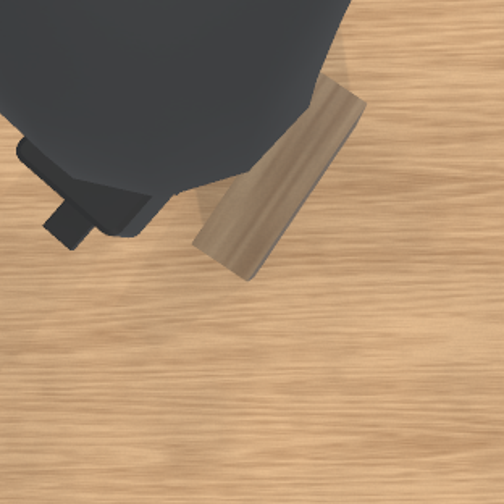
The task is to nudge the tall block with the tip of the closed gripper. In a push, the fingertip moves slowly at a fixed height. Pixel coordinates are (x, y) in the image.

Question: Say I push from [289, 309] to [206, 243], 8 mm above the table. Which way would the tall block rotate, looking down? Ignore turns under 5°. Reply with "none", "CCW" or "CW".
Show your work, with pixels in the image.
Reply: In the image, it goes mostly left.
The center of mass is at [280, 180]. Projected to the push's height, it's at [281, 184].
The push's line passes below the center of mass.
Pushing left, below the center of mass, turns it clockwise.
Answer: CW
